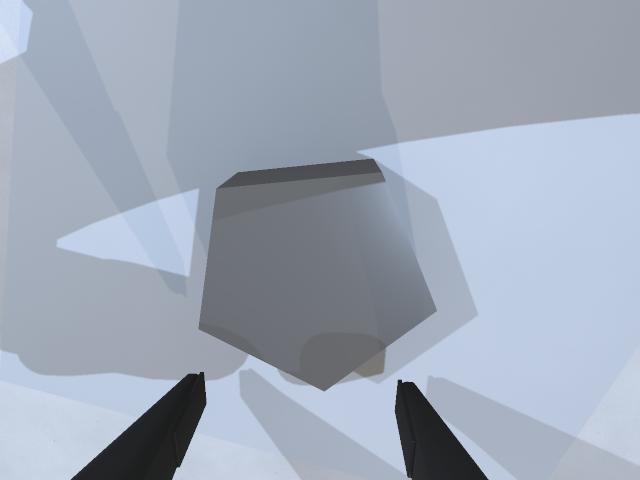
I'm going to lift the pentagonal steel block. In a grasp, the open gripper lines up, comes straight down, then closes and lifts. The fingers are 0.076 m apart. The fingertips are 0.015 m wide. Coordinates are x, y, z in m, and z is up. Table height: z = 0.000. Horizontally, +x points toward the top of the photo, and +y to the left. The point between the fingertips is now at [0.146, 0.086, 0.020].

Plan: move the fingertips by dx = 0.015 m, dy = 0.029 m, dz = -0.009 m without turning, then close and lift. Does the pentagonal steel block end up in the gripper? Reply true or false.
false

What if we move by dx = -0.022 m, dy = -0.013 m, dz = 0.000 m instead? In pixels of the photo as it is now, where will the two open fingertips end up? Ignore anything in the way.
[242, 432] and [425, 439]
